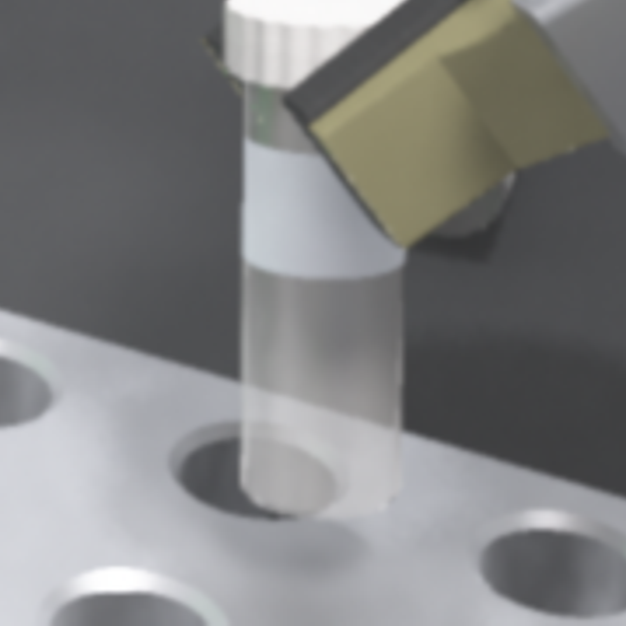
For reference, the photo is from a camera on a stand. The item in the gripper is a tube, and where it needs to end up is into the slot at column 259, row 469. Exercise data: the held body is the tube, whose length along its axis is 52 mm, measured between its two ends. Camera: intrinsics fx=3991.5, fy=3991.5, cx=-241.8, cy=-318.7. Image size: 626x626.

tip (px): (320, 495)
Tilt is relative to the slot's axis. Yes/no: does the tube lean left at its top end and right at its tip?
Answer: yes
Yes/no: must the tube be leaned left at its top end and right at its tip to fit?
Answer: no
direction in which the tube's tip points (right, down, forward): [0.01, 0.99, 0.13]
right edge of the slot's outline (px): (338, 479)
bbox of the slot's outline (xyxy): [180, 427, 338, 513]
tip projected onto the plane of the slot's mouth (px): (314, 557)
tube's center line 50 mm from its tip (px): (326, 19)
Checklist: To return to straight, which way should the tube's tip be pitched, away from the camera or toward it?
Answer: The tip should be pitched 13° away from the camera.
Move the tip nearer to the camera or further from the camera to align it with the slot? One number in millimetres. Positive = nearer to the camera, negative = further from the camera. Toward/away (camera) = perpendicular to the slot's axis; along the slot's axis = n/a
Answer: -15.5
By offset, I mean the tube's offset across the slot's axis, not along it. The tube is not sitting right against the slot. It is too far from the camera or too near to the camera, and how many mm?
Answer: Too near to the camera, by 15.5 mm.
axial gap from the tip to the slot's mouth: 7.6 mm
